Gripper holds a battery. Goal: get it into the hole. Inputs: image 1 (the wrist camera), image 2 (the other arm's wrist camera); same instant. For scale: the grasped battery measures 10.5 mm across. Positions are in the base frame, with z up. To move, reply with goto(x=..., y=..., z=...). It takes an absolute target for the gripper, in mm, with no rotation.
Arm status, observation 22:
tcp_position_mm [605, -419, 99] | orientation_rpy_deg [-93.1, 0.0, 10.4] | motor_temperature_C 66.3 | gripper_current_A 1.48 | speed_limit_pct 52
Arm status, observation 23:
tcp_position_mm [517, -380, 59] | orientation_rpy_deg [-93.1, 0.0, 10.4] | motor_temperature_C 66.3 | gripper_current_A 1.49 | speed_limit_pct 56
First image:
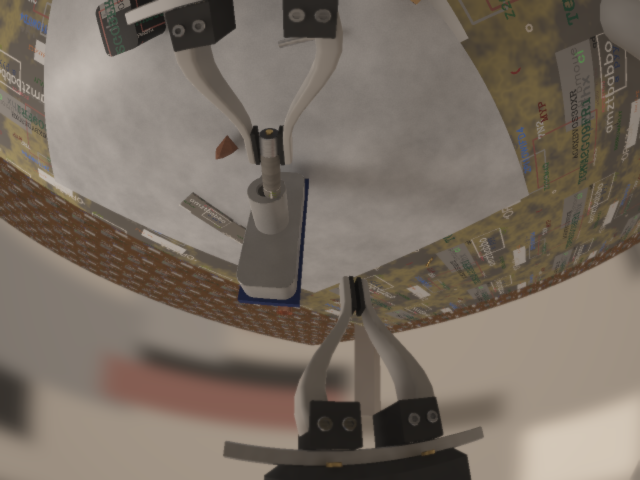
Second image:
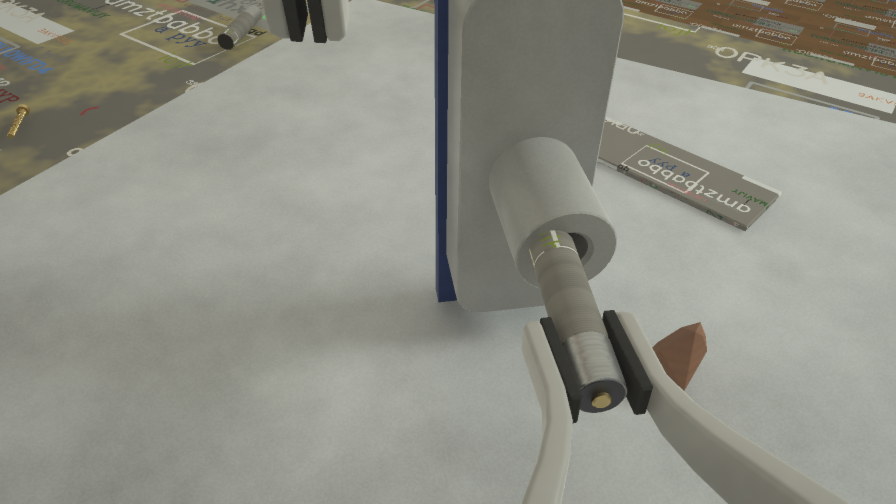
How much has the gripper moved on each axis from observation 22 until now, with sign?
[-88, 39, -40]
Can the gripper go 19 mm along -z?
goto(x=517, y=-380, z=40)
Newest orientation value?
[-93.1, 0.0, 10.4]
